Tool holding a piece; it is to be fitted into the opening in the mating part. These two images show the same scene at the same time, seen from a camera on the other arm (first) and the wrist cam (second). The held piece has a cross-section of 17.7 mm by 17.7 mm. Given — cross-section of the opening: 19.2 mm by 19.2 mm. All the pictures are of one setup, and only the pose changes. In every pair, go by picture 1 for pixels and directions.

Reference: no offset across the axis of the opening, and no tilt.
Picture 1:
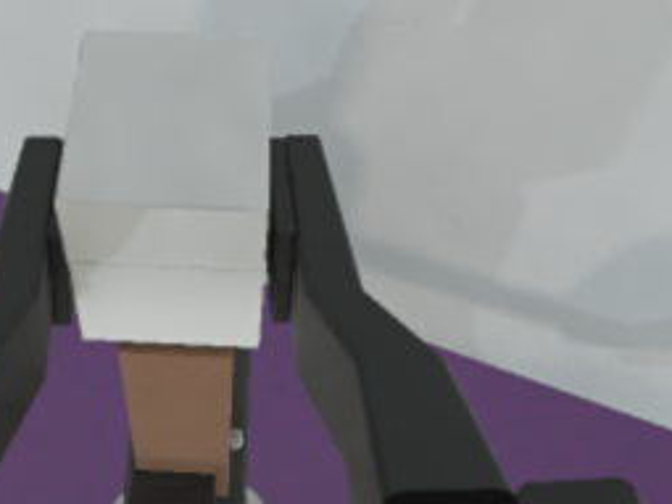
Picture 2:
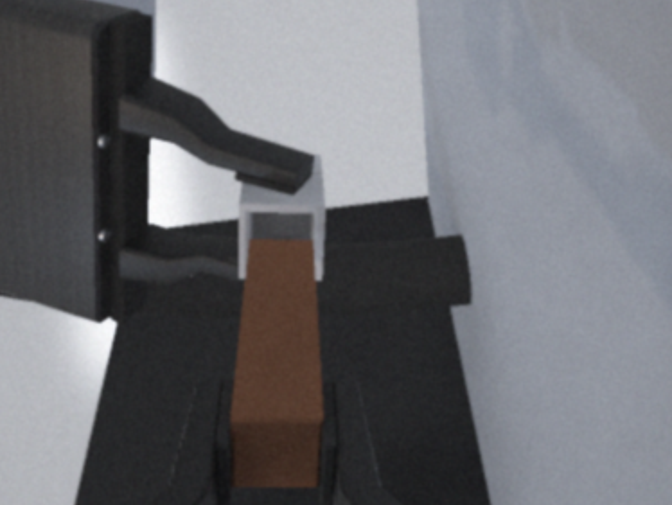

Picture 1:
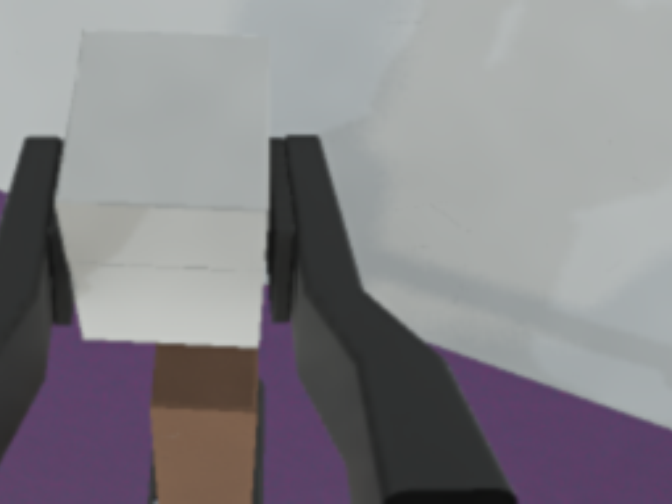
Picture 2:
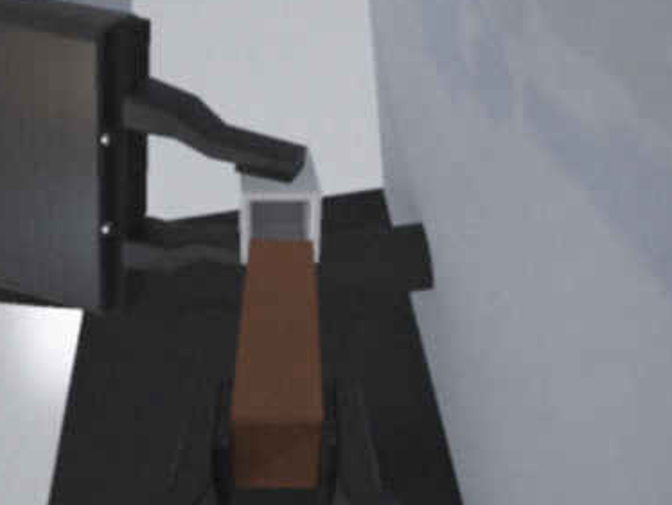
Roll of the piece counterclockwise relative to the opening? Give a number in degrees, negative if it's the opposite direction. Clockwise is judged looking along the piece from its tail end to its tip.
0
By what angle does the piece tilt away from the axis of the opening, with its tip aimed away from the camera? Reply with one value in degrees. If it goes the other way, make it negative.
4
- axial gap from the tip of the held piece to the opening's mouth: 0.0318 m

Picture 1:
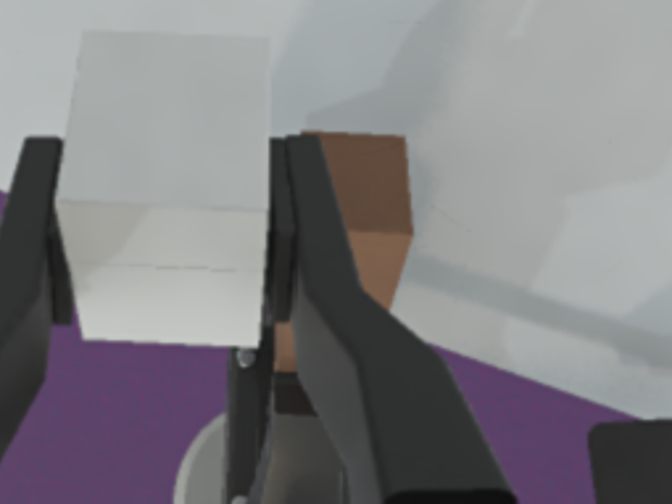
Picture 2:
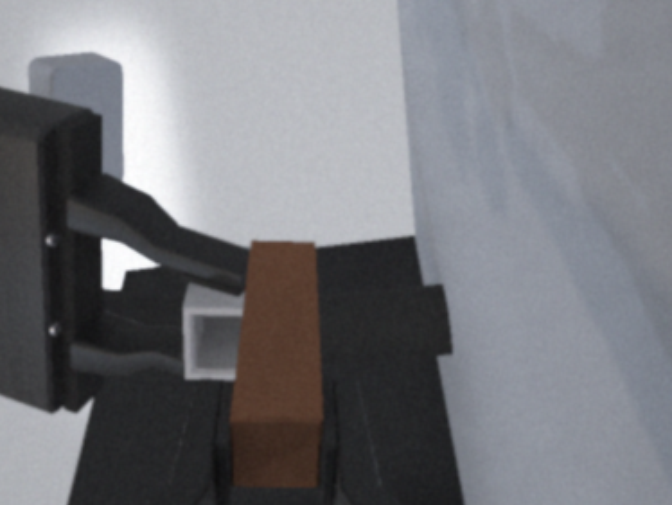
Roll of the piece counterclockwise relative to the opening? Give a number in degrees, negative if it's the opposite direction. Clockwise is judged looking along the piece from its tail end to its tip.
0
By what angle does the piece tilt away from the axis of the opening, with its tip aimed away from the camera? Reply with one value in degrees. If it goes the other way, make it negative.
1
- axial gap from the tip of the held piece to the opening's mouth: 0.0024 m
